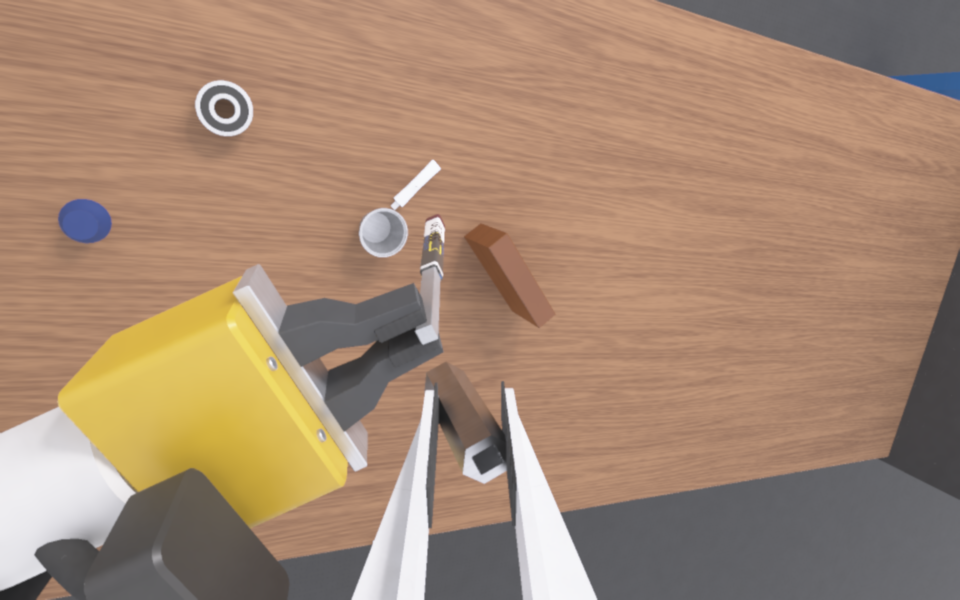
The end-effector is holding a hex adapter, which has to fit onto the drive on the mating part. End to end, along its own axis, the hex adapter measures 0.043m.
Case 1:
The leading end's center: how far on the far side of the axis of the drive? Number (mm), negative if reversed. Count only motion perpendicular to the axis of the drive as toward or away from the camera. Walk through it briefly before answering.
Leading end at (443, 381), drive at (426, 334)
Gap along the axis ≈ 28.5 mm
Pushed straight on, it lands at (444, 336)
Its miss has a component of 0.8 px farther from the camera
Scale that way ≈ 2.39 px/mm
Offset = 0.8 / 2.39 = 0.3 mm
Answer: 0.3
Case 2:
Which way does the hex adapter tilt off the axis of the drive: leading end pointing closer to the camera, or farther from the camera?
Farther
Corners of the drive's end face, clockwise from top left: (415, 330), (431, 324), (438, 338), (422, 344)
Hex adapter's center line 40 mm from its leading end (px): (483, 452)
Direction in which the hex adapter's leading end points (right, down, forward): [-0.31, -0.33, 0.89]
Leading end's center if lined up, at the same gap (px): (423, 379)
